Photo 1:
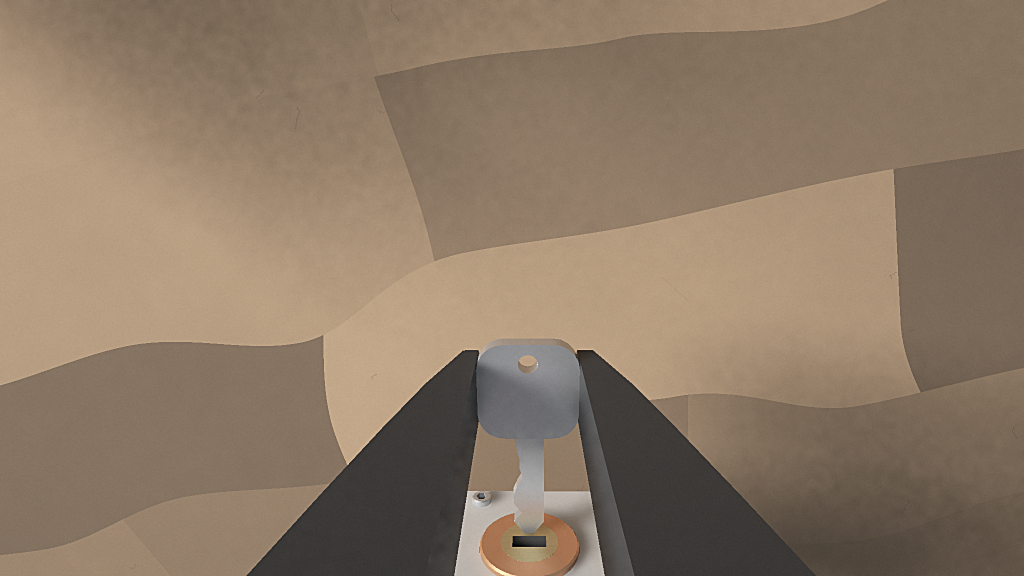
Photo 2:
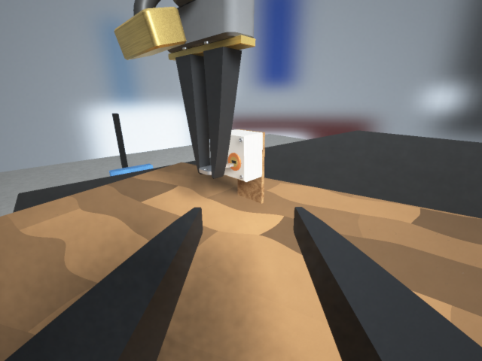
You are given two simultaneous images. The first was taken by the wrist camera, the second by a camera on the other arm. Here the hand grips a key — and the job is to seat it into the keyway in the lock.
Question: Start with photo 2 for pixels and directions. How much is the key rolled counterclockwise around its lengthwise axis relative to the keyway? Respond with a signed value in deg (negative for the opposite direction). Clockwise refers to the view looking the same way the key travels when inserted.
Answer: 0.0
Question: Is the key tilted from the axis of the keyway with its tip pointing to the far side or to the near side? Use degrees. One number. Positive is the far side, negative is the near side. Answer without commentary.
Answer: +0.4
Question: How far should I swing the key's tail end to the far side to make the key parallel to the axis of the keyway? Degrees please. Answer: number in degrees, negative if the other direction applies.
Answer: +0.4
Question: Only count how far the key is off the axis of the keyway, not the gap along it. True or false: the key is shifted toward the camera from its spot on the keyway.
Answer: False
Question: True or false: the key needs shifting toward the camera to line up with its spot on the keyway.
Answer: True
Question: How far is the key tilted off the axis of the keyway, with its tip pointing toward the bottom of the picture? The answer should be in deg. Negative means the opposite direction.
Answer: +1.2
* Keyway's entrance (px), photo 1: (529, 541)
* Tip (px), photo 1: (528, 528)
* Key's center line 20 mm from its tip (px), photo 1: (528, 449)
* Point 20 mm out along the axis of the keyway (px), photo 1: (528, 459)
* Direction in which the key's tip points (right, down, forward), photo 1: [0.01, 0.96, 0.26]
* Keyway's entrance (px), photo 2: (233, 161)
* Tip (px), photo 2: (233, 164)
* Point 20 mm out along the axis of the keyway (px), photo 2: (221, 165)
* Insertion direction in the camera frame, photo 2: [0.71, -0.24, 0.66]
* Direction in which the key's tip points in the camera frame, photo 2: [0.71, -0.22, 0.67]
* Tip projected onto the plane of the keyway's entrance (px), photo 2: (233, 164)
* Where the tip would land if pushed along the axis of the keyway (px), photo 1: (528, 533)
